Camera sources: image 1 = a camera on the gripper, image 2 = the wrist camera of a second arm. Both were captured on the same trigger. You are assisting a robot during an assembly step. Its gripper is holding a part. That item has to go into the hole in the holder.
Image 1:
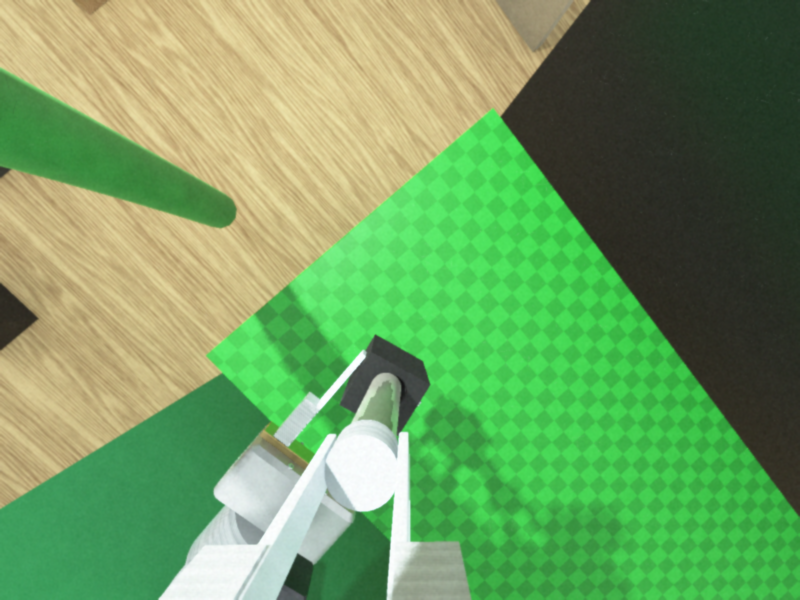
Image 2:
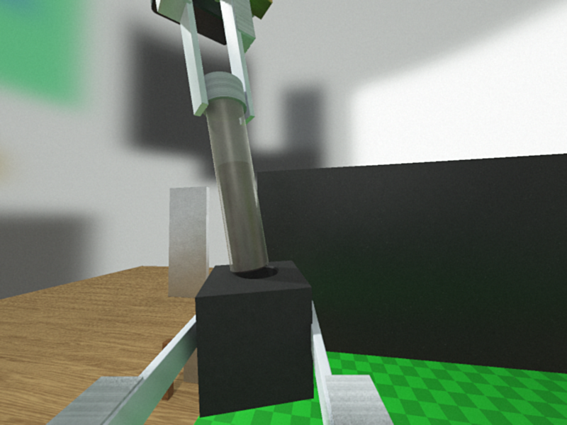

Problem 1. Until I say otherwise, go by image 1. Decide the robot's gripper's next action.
Swing the part's back end 3.7° right and 9.0° to the far side, pivoting on its leading end. Shift the part 3 mm right and 3 mm to the far side. Then guide it straight in.
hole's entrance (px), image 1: (390, 390)
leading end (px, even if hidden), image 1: (386, 387)
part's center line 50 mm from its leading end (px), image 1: (378, 412)
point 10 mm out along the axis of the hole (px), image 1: (390, 396)
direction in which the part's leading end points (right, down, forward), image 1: [0.03, 0.03, 1.00]
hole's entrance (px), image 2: (257, 271)
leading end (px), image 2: (250, 268)
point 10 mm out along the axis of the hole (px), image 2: (257, 254)
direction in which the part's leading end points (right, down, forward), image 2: [0.17, 0.98, -0.05]
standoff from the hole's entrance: 2 mm
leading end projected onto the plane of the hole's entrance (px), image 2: (250, 271)
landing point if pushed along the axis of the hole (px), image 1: (386, 386)
